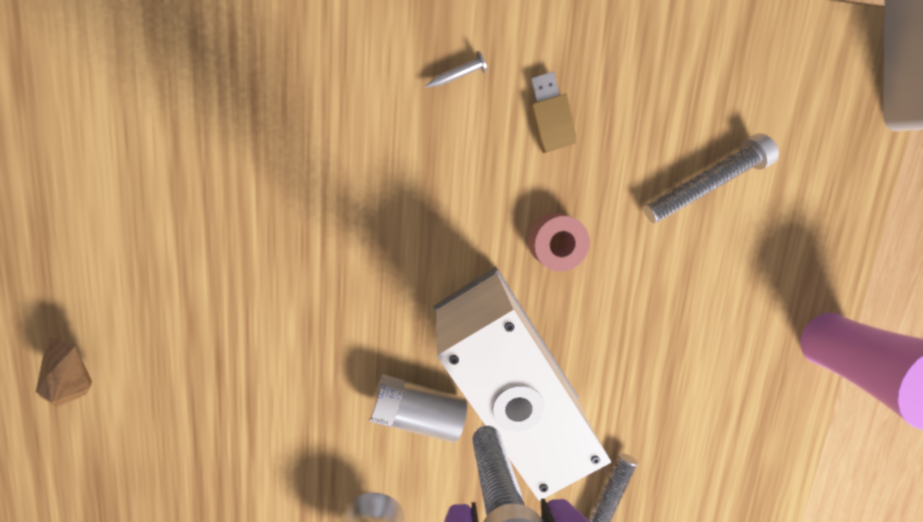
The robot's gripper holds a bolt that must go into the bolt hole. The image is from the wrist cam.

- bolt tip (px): (486, 438)
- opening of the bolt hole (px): (518, 409)
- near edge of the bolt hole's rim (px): (516, 397)
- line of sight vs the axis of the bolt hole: 33°
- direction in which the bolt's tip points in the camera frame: [-0.04, -0.07, 1.00]
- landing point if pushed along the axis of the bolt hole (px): (481, 407)

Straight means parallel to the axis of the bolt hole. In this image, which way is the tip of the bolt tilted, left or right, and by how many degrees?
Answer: Left, 3 degrees

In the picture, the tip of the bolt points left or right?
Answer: left

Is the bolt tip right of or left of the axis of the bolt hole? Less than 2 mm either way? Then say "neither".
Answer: left

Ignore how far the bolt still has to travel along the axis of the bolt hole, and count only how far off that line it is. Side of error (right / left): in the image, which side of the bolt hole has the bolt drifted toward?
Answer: Left

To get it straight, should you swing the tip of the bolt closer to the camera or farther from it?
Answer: closer

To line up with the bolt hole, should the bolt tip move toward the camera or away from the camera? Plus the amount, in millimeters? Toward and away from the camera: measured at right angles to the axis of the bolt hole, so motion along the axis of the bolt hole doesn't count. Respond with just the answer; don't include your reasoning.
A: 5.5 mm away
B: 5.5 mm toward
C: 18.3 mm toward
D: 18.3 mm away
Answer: A

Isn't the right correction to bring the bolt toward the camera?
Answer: No
